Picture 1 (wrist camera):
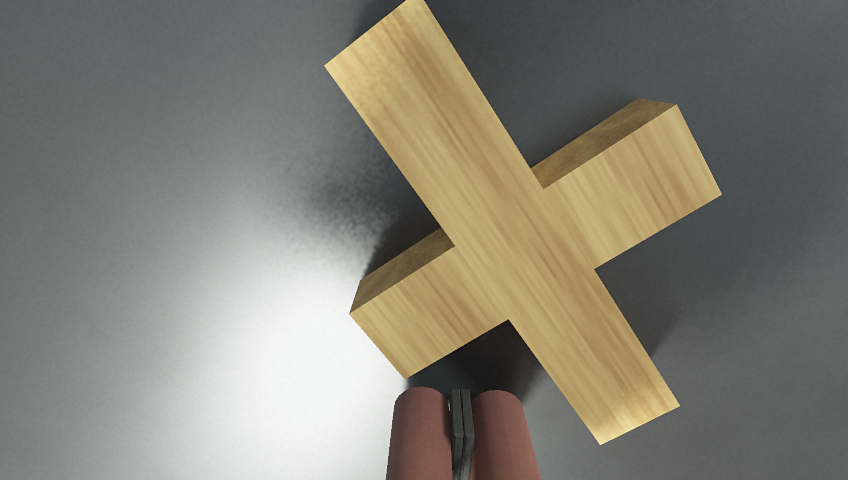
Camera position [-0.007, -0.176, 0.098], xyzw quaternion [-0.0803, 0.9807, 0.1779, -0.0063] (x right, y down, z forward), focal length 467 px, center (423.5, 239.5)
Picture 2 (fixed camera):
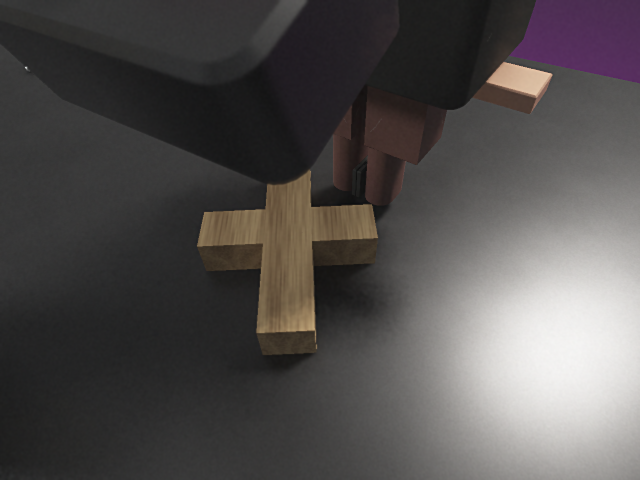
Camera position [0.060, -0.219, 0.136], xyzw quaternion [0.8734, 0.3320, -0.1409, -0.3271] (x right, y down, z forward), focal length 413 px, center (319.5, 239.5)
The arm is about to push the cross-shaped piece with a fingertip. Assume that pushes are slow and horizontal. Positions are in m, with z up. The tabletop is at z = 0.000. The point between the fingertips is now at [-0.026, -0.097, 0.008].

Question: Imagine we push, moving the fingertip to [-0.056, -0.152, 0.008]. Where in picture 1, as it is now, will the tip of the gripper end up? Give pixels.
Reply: [650, 229]

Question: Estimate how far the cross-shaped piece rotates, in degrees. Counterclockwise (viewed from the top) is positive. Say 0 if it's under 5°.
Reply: 42
